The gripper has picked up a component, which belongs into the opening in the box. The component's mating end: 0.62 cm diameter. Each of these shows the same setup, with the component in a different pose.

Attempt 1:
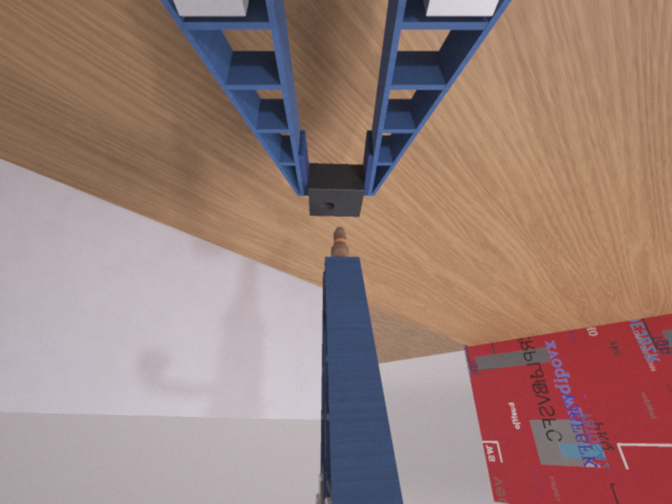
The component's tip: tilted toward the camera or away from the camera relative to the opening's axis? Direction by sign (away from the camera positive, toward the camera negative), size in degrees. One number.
+1
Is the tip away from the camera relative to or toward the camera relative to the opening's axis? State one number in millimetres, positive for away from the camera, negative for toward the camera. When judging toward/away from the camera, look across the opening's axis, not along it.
+3.6
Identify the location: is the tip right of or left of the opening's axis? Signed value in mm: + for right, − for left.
+5.9

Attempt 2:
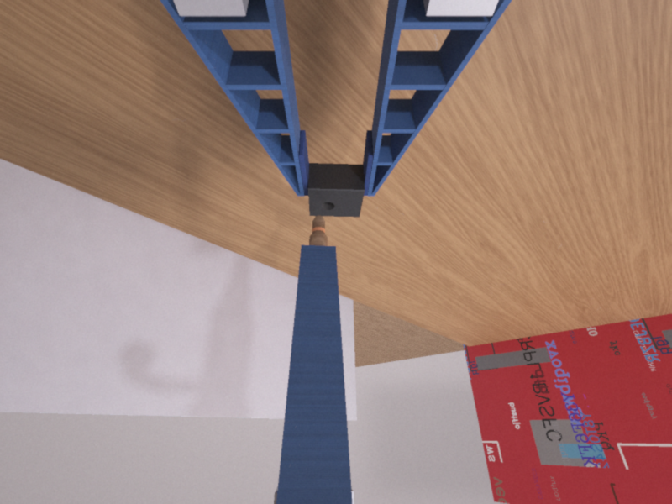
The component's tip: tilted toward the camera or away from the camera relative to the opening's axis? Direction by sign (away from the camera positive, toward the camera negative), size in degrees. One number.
-2
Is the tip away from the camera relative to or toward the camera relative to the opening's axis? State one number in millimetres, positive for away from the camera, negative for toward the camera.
-0.1
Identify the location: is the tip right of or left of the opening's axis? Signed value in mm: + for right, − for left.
-4.4

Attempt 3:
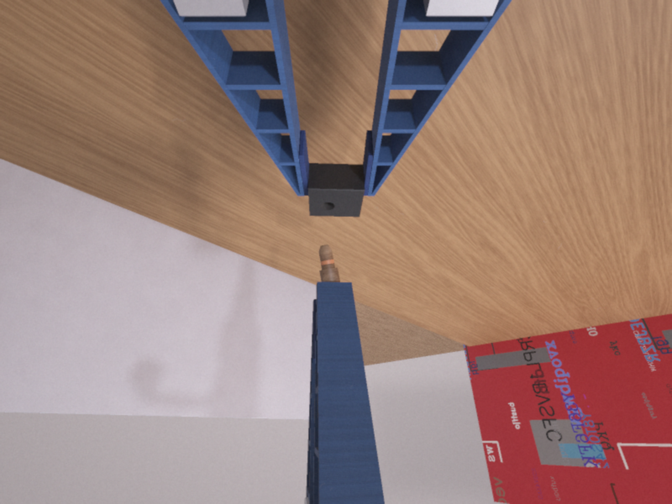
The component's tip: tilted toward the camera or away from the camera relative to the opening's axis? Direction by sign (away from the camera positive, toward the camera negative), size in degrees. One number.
-23
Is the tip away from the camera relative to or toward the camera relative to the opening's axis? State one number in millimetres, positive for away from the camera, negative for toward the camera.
-1.6
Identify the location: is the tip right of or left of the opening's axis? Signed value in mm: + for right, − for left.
-1.5

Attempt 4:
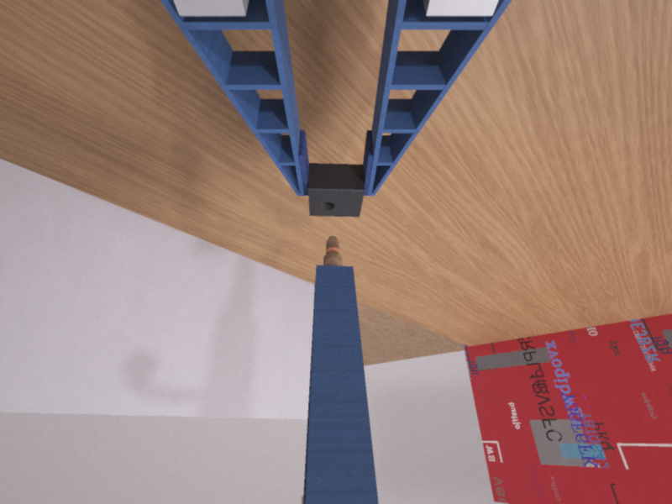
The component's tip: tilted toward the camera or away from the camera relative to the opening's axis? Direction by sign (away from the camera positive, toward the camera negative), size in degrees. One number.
+5
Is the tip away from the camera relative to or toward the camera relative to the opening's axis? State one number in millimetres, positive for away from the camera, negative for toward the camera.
+0.2
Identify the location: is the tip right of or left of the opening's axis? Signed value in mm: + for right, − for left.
+2.4

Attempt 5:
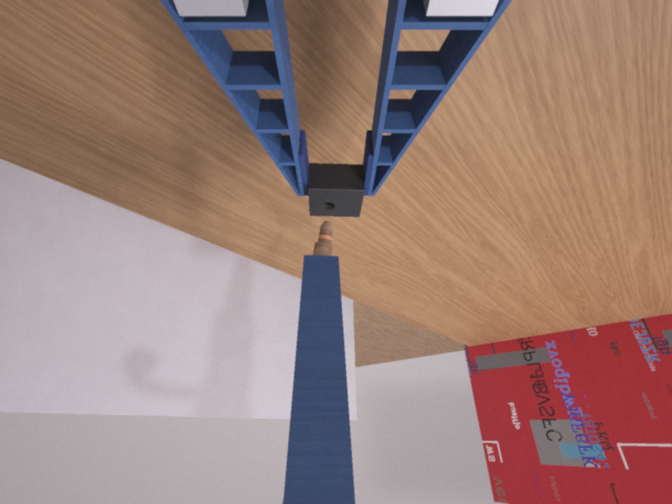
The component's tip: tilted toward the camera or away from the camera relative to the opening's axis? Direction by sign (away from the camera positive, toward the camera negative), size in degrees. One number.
-15
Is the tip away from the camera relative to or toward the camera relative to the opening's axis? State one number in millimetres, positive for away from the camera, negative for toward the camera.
-3.3

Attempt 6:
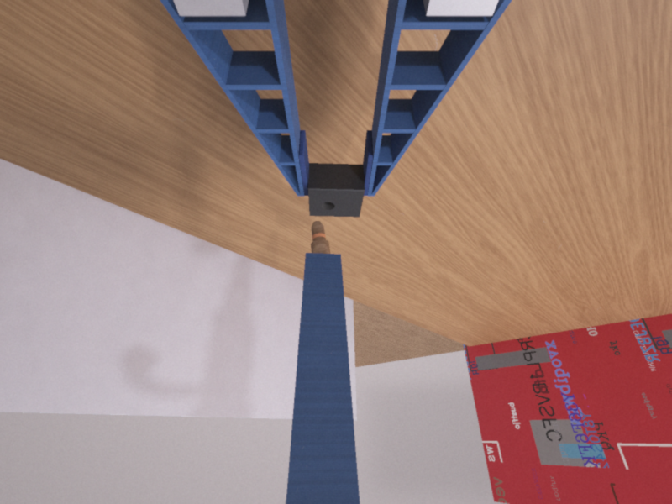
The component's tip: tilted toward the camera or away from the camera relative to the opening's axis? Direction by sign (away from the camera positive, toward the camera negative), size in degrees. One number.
-4
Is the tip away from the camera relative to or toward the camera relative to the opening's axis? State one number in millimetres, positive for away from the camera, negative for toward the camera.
-2.3
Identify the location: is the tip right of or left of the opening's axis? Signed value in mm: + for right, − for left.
-5.3

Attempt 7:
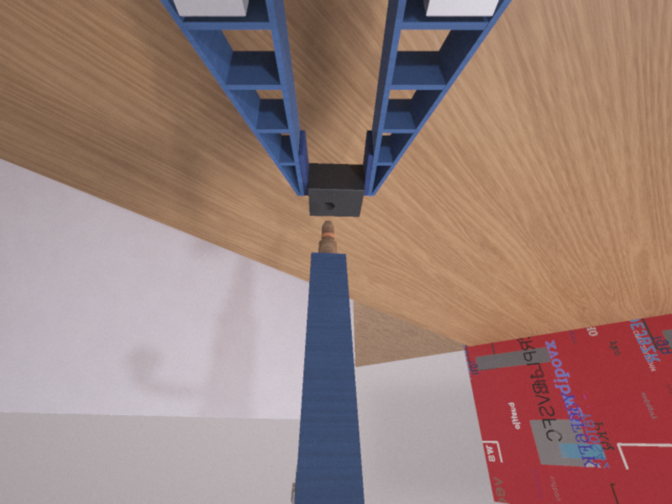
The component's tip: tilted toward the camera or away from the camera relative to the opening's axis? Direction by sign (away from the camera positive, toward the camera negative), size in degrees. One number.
-3
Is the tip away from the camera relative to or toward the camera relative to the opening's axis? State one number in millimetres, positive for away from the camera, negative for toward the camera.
-0.1
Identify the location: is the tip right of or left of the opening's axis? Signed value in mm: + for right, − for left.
+0.1

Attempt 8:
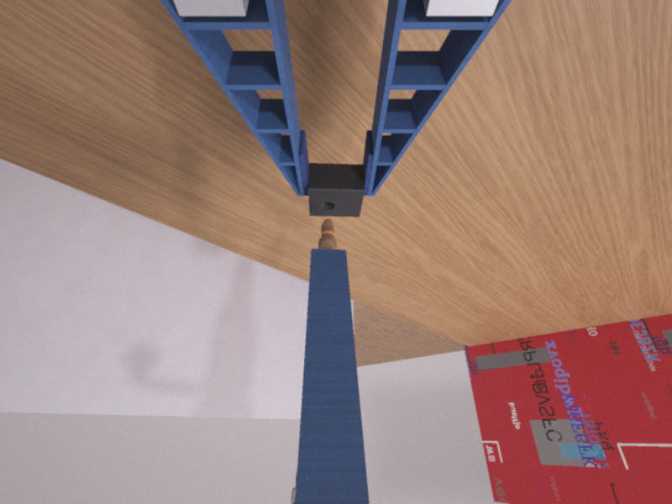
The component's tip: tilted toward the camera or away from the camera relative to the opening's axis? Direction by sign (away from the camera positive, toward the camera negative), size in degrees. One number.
0
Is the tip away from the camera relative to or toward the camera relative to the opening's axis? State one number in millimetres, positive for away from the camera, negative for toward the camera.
0.0
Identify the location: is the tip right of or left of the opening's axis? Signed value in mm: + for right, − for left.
0.0
